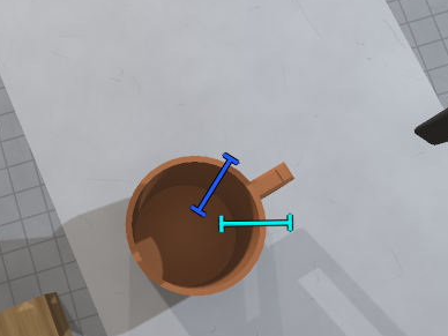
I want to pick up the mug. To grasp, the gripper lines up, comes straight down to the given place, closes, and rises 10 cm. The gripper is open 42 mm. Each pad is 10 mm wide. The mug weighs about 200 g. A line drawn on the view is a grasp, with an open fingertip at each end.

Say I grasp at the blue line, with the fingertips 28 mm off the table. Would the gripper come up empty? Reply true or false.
false
